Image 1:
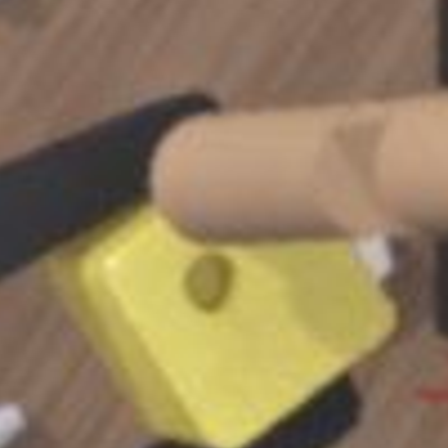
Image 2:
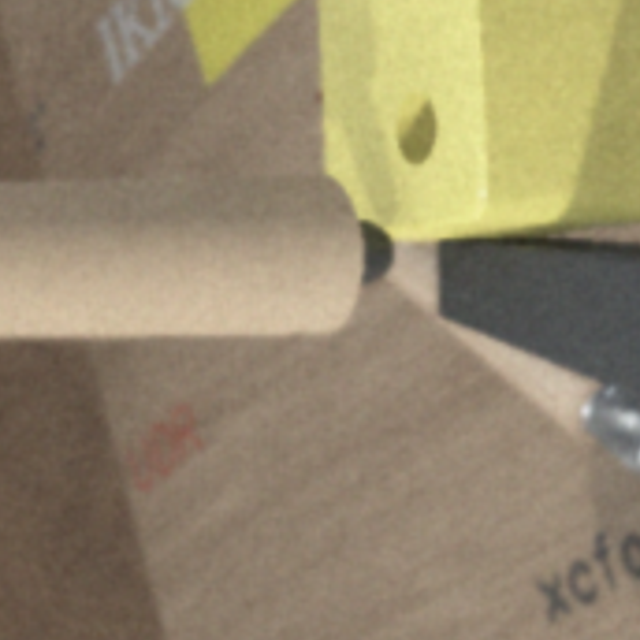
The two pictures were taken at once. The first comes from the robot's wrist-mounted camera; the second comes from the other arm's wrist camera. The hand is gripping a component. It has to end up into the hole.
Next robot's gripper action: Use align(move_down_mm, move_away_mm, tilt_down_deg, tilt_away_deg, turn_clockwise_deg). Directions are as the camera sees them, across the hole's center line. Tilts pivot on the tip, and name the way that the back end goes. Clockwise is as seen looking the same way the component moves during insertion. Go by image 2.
align(-8.5, -2.0, 0, 0, 0)
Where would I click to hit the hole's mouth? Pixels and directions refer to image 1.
[212, 282]
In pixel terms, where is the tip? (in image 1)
[192, 182]
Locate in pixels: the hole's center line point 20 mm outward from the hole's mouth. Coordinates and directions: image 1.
[308, 288]
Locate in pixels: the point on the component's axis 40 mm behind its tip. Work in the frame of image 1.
[403, 168]
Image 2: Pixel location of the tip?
[382, 251]
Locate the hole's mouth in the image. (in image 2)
[416, 128]
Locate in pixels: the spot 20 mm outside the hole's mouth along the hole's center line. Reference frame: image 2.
[149, 122]
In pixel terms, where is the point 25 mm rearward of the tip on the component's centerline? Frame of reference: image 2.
[43, 258]
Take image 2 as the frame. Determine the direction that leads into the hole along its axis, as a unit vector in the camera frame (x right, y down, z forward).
[0.90, 0.01, 0.44]
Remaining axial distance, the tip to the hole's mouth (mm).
1.4 mm
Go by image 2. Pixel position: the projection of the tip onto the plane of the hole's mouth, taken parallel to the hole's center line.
[400, 251]
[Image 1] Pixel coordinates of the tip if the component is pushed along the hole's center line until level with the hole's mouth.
[186, 182]
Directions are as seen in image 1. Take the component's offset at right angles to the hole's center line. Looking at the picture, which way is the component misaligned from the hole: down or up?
Up
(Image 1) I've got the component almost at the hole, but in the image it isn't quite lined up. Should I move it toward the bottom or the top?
bottom
